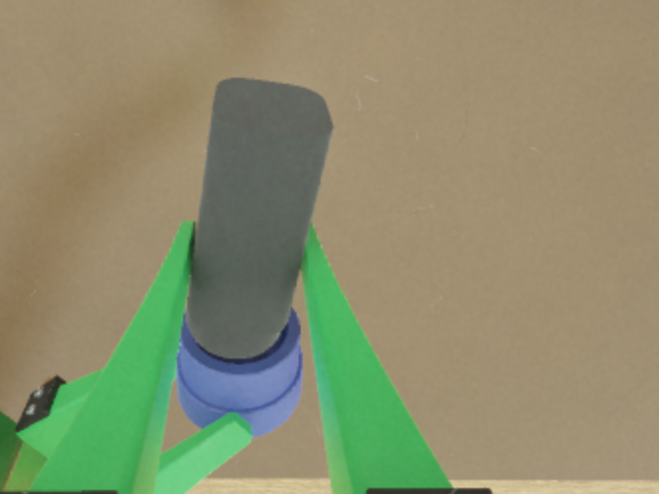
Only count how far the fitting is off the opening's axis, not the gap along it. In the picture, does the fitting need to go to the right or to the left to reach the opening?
It needs to go to the right.
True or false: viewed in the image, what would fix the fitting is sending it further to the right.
True
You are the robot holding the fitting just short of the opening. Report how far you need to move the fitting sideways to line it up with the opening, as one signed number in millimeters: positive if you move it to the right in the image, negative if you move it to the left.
+2.1 mm
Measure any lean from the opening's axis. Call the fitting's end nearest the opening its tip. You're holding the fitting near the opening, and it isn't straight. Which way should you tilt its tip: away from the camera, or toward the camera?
toward
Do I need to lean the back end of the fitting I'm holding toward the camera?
No.
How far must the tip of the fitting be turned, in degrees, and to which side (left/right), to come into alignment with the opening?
7 degrees, right
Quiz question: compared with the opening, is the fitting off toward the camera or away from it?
Toward it
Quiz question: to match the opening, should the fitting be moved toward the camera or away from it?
Away from it
